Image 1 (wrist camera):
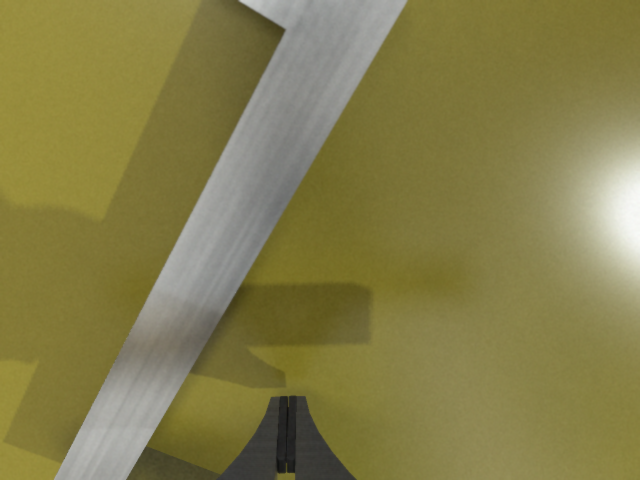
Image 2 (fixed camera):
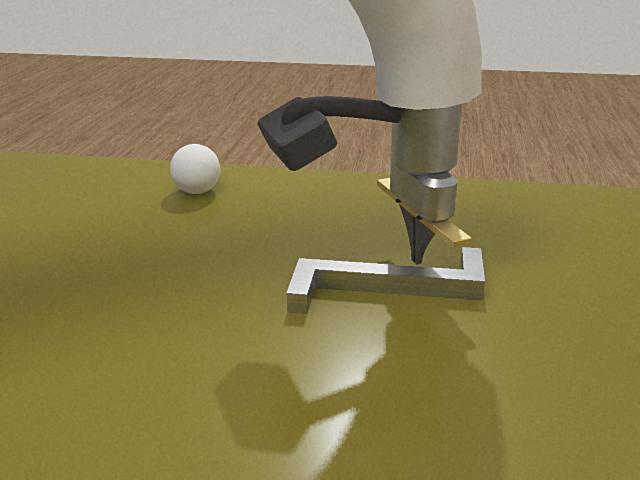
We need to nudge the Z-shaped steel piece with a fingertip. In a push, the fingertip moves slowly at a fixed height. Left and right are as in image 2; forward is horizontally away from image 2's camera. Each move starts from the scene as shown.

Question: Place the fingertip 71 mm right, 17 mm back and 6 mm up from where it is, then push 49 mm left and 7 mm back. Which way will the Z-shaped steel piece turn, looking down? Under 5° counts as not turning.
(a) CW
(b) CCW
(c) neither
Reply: c

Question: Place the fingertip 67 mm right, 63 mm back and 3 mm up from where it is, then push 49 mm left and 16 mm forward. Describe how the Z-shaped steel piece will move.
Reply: It slides along with almost no turn.

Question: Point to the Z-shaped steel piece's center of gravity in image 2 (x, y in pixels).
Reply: [388, 278]

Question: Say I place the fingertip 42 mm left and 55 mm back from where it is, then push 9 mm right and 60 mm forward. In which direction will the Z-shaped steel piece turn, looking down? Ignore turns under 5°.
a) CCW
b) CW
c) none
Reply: b

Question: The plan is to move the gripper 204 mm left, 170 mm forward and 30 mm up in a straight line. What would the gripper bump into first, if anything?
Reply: The ball

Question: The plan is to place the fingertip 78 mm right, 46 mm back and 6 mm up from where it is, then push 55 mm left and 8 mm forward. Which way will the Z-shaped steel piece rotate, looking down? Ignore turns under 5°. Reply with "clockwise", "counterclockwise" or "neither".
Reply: neither

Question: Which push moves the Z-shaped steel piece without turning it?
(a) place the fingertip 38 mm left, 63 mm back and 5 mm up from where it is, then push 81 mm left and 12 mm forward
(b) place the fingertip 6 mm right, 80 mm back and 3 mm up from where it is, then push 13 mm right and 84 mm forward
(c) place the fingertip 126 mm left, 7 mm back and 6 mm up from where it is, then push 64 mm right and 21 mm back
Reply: (c)

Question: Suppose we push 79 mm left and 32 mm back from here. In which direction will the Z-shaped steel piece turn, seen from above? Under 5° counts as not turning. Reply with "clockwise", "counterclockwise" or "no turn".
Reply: counterclockwise

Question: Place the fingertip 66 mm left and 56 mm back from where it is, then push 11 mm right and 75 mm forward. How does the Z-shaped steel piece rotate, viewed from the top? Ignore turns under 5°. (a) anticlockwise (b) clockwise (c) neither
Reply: b
